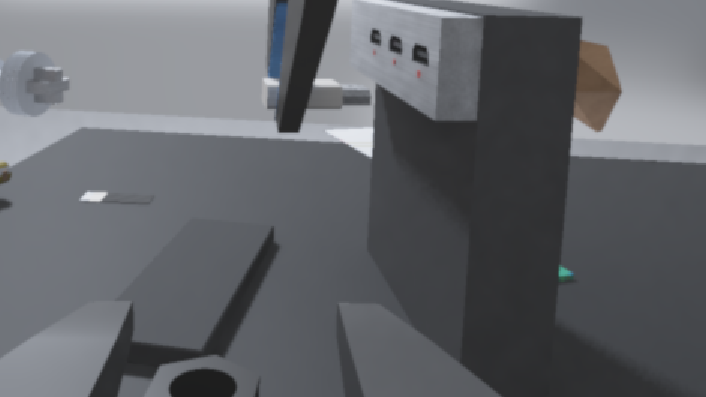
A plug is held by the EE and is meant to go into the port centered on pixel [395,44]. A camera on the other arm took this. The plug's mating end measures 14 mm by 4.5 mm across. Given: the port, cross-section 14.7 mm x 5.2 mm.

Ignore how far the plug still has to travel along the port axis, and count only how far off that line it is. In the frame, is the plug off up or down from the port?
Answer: down
